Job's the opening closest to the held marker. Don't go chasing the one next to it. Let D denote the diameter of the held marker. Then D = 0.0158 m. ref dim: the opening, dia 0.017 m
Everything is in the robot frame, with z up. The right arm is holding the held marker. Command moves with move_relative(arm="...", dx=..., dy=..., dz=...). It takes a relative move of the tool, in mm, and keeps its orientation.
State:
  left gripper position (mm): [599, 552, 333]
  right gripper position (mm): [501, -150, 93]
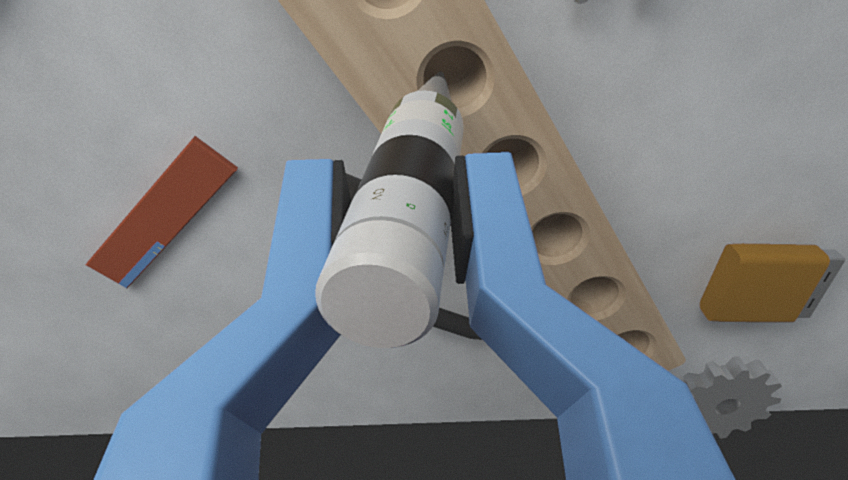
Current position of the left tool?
[599, 552, 333]

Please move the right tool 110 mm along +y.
move_relative(arm="right", dx=0, dy=110, dz=0)
